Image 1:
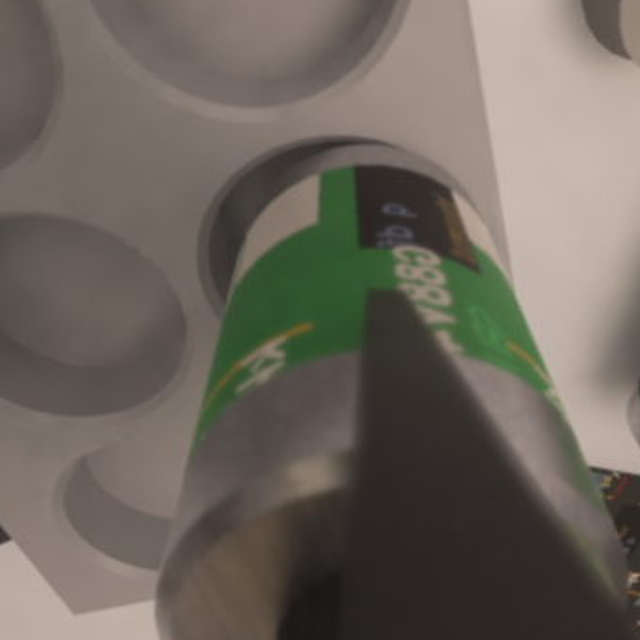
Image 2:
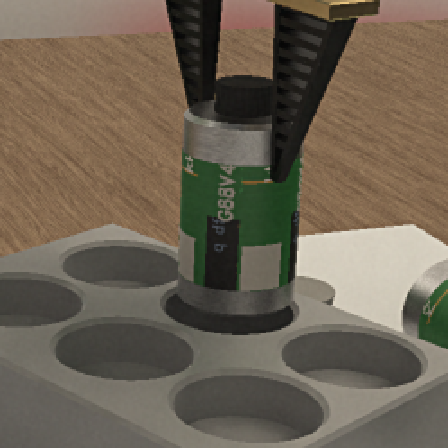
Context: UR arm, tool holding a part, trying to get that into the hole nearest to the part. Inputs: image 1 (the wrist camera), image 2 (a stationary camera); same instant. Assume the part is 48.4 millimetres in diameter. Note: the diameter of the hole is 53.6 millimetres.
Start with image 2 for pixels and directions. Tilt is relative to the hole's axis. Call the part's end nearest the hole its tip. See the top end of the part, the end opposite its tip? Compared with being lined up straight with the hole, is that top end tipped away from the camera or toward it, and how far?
Away from the camera, 2 degrees.

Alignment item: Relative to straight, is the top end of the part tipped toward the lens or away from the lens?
The top end is tipped 2° away from the lens.

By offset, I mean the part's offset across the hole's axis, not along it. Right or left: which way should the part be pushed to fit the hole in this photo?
It should be pushed to the left.

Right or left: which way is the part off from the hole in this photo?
It's off to the right.

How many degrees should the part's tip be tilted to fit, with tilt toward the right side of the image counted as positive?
-2°

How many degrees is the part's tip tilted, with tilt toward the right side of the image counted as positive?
2°

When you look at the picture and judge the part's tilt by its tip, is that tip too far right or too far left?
The tip is too far right.

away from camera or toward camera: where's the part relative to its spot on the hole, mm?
away from camera, 6 mm

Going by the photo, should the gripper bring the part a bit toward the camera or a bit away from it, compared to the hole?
A bit toward the camera, 6 mm.
